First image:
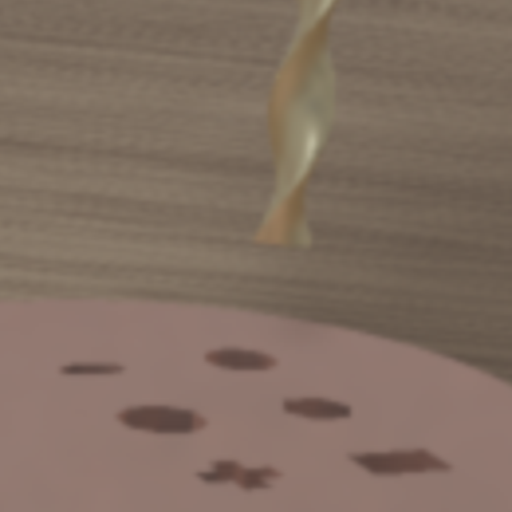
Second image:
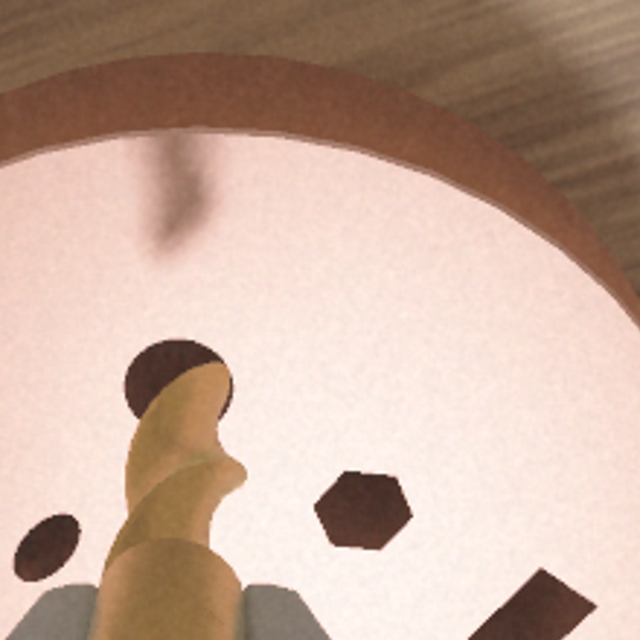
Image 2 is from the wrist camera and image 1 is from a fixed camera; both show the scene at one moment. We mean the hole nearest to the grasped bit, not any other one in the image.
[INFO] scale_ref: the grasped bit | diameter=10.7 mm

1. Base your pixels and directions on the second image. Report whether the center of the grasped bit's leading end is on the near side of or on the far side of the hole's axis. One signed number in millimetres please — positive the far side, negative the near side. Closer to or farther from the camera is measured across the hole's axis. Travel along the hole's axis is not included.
-7.4
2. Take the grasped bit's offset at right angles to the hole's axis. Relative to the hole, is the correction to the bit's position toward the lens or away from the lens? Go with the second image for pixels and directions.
Away from the lens
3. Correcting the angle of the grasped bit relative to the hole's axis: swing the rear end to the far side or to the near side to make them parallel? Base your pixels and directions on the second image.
Far side
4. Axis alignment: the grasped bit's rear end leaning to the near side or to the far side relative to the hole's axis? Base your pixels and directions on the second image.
Near side
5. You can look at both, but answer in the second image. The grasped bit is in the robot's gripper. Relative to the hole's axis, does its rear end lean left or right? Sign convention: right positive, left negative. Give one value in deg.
-1
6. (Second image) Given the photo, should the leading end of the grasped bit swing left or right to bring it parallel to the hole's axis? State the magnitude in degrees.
Left, 1°
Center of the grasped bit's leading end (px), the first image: (282, 243)
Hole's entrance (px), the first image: (241, 359)
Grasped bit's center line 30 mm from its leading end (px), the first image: (308, 57)
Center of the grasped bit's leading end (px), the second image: (194, 407)
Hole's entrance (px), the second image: (178, 388)
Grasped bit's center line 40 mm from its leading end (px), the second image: (174, 578)
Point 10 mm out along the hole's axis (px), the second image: (175, 432)
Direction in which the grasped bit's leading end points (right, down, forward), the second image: [0.01, -0.38, 0.92]
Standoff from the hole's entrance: 18.1 mm
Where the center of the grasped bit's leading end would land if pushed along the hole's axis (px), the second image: (198, 327)
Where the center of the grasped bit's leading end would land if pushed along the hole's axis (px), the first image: (273, 352)
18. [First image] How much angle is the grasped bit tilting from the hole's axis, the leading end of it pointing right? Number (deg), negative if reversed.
-3
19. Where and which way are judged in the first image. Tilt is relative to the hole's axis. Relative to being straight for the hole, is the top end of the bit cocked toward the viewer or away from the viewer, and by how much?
Away from the viewer, 9°
